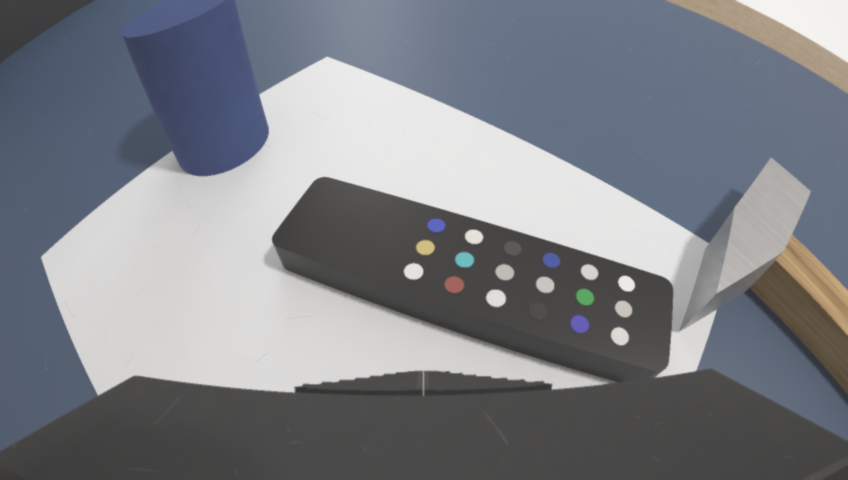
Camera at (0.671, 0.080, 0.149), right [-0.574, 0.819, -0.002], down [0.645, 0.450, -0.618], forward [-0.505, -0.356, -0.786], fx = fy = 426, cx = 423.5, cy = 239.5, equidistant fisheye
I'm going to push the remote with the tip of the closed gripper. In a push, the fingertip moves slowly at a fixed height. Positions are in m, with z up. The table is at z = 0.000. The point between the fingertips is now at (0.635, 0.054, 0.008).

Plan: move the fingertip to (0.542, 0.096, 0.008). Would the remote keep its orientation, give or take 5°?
No

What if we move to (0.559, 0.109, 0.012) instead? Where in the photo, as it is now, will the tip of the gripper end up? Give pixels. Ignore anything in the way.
(644, 302)
